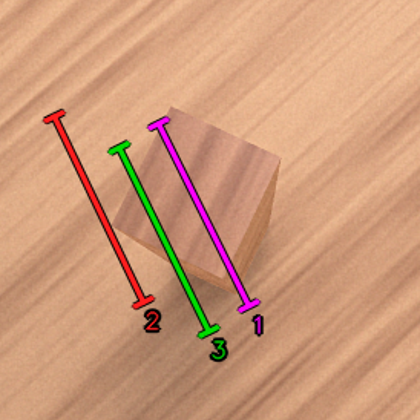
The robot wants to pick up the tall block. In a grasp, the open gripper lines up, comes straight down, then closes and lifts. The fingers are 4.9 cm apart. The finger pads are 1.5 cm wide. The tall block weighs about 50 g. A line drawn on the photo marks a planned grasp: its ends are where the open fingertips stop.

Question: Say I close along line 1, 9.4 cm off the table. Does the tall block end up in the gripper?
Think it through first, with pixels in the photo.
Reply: Open fingertips: [158, 123] and [248, 305]
Way in: clear.
The fingers overlap it by 3.1 cm from their tips.
Width at the pads: 3.5 cm
Once gripped, the pads press on it head-on.
Weight: about 50 g
Center of mass: [212, 225], 0.1 cm horizontally from the middle of where it's gripped
The pads can hold that.
Answer: Yes.
